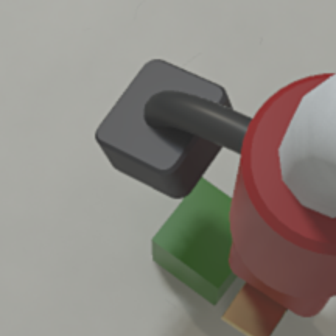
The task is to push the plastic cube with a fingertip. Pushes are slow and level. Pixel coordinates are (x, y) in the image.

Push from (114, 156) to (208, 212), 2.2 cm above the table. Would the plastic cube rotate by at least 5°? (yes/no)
yes
